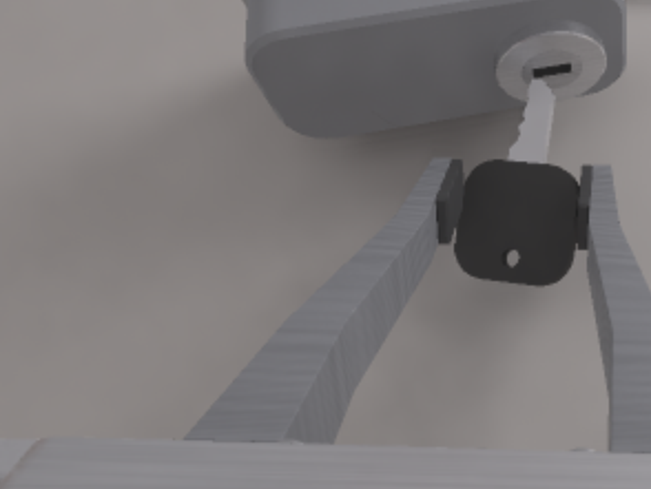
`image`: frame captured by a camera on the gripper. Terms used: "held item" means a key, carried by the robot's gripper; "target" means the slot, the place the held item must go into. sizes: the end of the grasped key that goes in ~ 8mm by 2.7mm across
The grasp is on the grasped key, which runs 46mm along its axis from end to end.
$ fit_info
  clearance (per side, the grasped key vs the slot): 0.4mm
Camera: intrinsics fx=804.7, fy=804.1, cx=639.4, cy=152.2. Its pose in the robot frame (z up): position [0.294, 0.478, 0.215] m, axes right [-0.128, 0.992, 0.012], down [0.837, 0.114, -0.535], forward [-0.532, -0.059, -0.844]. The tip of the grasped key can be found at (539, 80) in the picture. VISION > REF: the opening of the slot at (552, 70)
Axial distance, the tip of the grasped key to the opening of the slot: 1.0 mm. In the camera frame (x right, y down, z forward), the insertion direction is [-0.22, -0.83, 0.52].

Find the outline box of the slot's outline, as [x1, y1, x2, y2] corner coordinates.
[532, 62, 571, 78]

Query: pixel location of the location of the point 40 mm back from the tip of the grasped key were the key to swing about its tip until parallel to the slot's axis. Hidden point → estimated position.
(569, 235)

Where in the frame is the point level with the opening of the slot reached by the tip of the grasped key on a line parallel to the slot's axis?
(538, 77)

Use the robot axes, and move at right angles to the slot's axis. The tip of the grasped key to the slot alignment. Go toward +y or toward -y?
+y

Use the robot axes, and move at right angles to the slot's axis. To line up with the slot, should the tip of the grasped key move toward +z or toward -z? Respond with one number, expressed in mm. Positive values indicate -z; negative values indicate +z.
-1.7

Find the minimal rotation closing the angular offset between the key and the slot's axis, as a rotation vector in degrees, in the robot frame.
[8, -21, 19]

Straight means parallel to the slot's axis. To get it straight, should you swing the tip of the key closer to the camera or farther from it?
farther

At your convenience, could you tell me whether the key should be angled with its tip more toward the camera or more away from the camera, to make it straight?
Away

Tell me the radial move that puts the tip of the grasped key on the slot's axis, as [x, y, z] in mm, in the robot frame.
[-1.1, 3.1, 1.7]

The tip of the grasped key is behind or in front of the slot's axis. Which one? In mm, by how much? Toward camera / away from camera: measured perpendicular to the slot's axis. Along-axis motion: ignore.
Behind, 1.5 mm

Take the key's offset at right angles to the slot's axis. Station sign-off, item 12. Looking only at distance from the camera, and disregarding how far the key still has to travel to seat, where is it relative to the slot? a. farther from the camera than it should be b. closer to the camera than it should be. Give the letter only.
a

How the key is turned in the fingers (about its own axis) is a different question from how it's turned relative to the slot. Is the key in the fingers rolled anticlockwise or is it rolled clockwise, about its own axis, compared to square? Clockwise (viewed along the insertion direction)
Anticlockwise

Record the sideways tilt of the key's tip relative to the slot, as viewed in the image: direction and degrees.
Right, 19°

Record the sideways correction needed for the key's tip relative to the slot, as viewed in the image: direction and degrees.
Left, 19°

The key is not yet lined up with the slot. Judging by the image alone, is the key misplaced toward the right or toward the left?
Toward the left

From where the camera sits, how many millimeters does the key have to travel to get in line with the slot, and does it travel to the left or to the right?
3.4 mm, to the right
